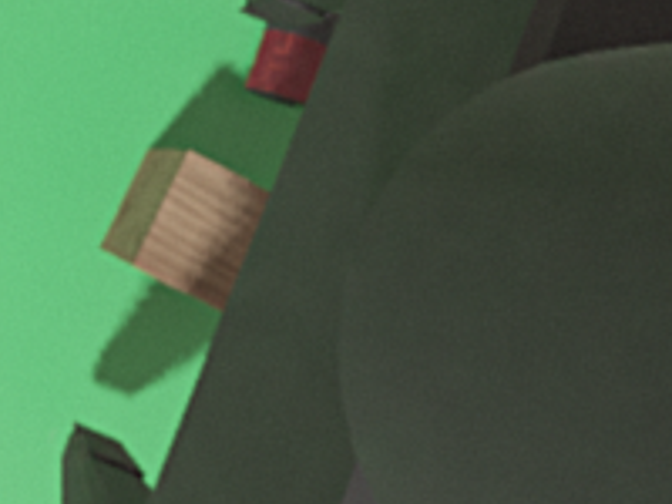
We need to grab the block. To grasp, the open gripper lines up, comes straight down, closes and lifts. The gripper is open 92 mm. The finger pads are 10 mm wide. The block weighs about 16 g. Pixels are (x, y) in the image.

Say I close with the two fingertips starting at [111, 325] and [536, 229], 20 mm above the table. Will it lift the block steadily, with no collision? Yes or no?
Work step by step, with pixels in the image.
Way in: clear.
The fingers overlap it by 18 mm from their tips.
They only catch its edge, so the first finger pushes it aside.
Answer: No
